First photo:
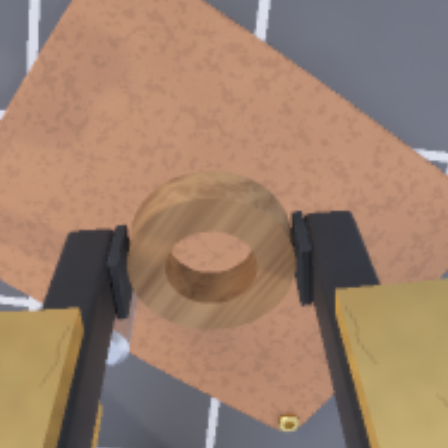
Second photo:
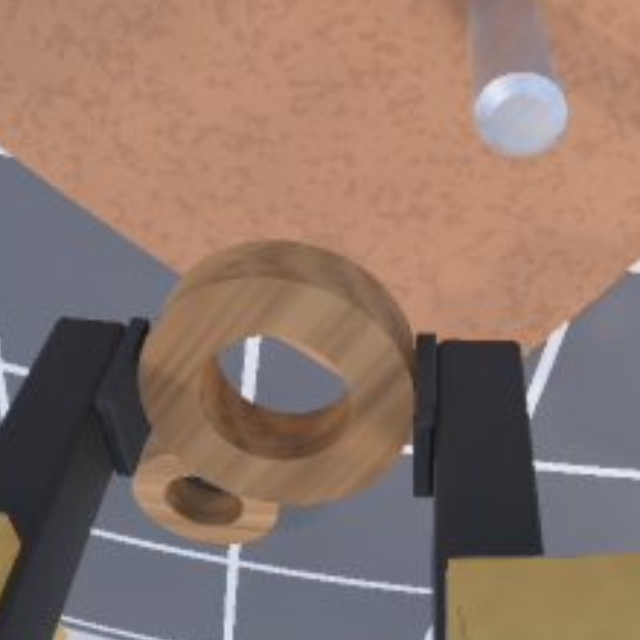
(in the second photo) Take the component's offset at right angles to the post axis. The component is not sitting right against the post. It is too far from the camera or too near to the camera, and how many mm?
Too far from the camera, by 32.0 mm.
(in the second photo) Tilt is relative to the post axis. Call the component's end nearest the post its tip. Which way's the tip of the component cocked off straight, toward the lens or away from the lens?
Away
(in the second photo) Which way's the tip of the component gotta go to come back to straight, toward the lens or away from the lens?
Toward
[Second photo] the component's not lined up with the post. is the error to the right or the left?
to the left
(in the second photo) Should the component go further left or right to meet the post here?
right
